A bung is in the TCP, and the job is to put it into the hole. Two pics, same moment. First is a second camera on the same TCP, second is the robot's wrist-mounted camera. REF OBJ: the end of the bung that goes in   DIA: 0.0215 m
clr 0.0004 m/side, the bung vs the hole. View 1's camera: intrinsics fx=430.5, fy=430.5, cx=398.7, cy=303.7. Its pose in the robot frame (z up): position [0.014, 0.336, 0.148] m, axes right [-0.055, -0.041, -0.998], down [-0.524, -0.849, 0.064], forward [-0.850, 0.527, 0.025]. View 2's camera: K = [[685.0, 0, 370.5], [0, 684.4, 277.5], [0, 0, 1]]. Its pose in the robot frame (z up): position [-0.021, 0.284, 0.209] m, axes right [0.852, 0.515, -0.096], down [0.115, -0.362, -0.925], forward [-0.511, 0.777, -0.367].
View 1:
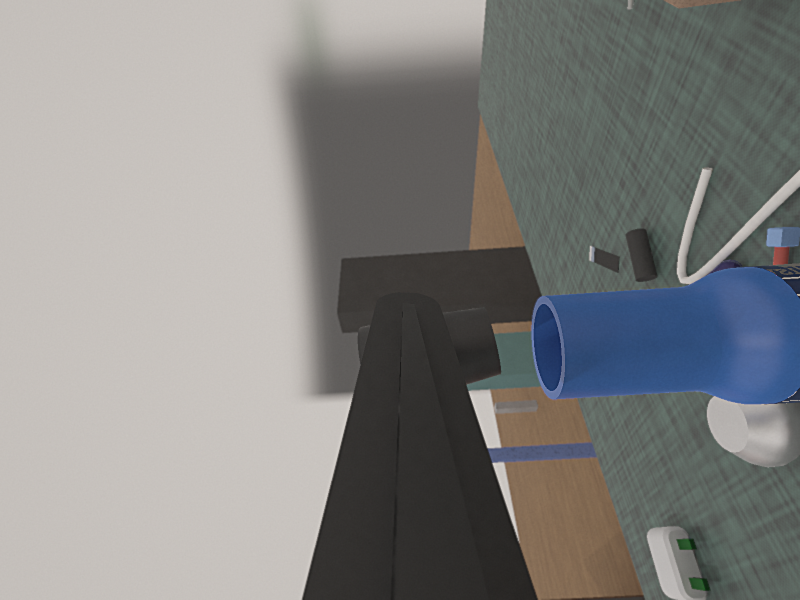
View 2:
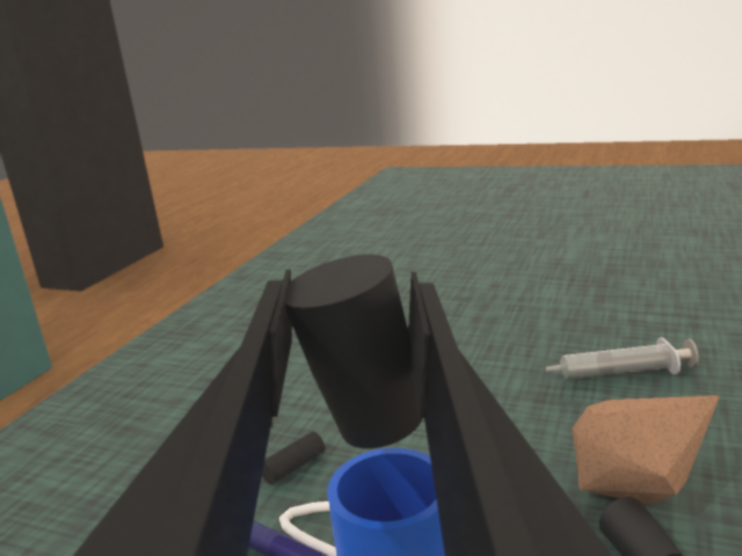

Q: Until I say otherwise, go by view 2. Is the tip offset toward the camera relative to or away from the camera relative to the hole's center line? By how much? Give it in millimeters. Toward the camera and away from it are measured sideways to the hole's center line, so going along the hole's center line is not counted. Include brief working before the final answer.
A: View 2: tip at [382, 421], hole at [388, 485]
View 1: tip at [492, 340], hole at [546, 347]
Let g be the gap along the axis, d the offset away from view 2's camera, and s the offset to the right in view 2
s ≈ 0.1 mm
In view 2 it looks 13.3 mm out along the axis: 0.78 g + 0.62 d = 13.3
In view 1 it looks -2.7 mm across the axis (down is positive): -0.52 d - 0.85 s = -2.7
Solving: g = 13.1 mm, d = 5.0 mm
So: Away, 5.0 mm
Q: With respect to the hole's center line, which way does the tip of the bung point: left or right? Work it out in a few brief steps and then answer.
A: Tip at [382, 421]
30 mm back along its center line: [342, 298]
If it were straight, that would be at [368, 293]
The difference has a component of 26.7 px left
At about 5.03 px/mm, that's 26.7 / 5.03 = 5.3 mm
Its rear end leans asin(5.3 / 30) = 10° that way, so its tip points right
So: Right
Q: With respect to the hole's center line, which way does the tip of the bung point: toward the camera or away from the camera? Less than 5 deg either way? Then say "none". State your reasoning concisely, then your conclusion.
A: If it were straight, the bung would be seen about 57° from end-on
It's seen about 57° from end-on
Its rear end leans 57 - 57 = 0°
So: none
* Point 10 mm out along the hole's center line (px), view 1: [507, 349]
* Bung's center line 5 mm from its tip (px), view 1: [473, 344]
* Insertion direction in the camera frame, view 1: [1.00, -0.06, -0.03]
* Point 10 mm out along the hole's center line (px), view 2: [384, 446]
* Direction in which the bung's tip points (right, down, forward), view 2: [0.27, 0.89, 0.37]
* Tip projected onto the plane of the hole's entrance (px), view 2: [387, 470]
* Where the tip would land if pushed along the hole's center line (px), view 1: [540, 337]
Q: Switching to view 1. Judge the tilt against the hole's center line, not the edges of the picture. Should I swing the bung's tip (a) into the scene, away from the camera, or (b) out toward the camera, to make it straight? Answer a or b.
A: a
